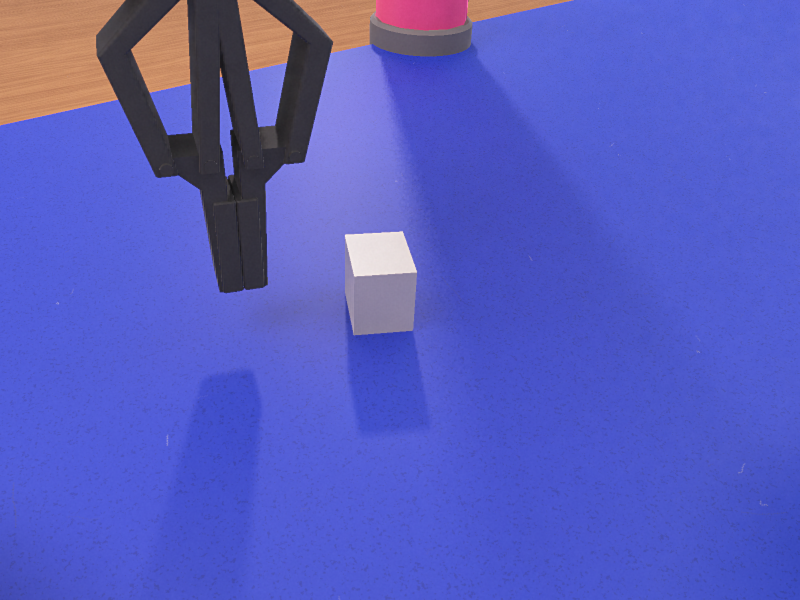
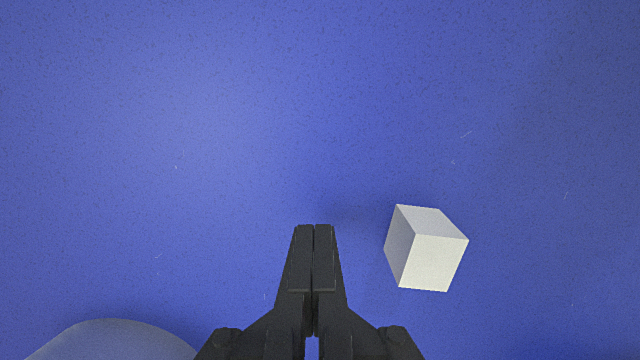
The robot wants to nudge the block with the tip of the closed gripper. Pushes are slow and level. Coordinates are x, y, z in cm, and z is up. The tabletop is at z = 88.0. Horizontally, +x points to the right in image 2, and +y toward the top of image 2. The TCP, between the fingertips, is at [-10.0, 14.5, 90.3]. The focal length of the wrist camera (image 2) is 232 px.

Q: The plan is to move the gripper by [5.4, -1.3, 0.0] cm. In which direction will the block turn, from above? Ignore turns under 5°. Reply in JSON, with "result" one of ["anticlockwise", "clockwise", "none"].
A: {"result": "anticlockwise"}

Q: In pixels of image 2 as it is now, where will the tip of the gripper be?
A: [417, 264]

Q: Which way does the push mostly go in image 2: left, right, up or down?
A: right

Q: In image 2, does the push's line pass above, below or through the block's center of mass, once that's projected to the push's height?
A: Below it

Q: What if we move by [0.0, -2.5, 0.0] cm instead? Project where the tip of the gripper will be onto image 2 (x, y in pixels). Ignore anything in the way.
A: [315, 281]

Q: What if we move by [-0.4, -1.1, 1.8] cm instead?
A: [304, 289]
